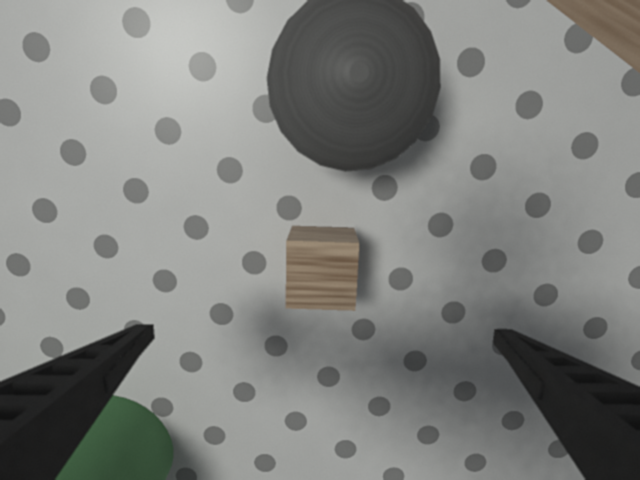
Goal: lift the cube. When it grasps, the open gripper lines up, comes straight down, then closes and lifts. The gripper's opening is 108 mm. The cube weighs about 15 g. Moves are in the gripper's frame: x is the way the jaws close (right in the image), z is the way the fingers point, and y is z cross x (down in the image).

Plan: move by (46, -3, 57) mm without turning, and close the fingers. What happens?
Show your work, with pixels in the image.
Open fingertips: (305, 268) and (546, 271)
Their height above the table: 14 mm
Way in: a finger hits the cube at (302, 285).
Answer: A finger hits the cube on the way in.

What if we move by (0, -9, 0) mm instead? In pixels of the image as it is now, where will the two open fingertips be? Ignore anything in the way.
(152, 304) and (496, 308)
